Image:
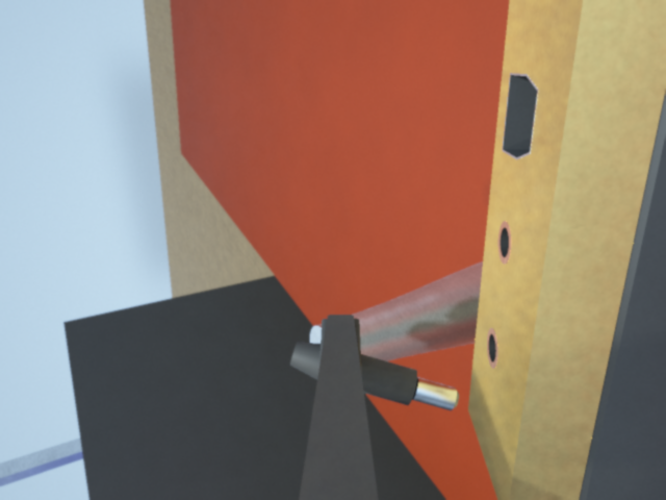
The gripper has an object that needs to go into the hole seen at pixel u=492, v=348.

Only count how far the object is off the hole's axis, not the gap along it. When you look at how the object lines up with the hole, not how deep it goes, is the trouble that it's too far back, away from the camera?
Yes
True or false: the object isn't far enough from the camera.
False
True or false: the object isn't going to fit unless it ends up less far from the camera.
True
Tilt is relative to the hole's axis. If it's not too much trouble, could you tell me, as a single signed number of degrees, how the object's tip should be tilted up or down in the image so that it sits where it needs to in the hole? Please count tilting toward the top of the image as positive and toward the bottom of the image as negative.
+15°
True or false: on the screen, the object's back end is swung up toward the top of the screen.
True
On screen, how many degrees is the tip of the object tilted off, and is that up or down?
15°, down
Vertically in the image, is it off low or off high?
Low
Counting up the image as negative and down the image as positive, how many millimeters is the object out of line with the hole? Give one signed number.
+11 mm
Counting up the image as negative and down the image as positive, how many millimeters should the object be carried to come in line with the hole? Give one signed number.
-11 mm
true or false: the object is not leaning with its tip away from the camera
false
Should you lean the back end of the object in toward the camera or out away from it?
away
